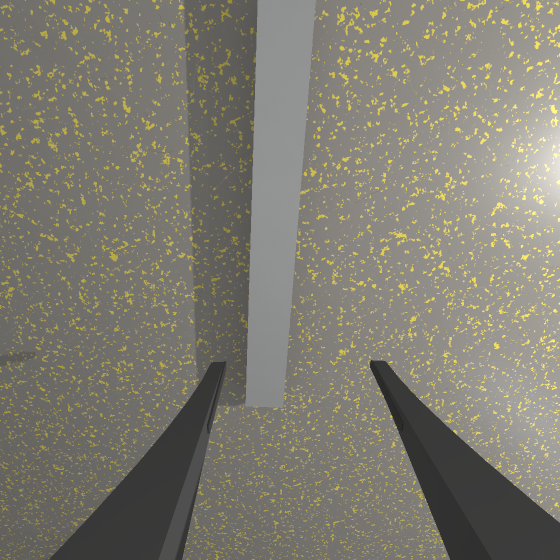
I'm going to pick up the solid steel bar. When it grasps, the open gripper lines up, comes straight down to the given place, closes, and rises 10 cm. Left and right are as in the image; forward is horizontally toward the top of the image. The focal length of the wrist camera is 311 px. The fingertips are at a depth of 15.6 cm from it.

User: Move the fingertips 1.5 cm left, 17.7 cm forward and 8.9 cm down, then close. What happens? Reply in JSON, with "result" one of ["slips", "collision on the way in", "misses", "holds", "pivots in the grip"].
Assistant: {"result": "pivots in the grip"}

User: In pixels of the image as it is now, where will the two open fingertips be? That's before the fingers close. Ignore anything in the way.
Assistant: [206, 13] and [330, 13]

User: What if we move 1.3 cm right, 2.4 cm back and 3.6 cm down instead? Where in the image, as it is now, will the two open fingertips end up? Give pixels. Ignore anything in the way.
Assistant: [257, 363] and [370, 362]

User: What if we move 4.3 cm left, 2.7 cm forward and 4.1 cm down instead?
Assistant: [161, 285] and [282, 285]
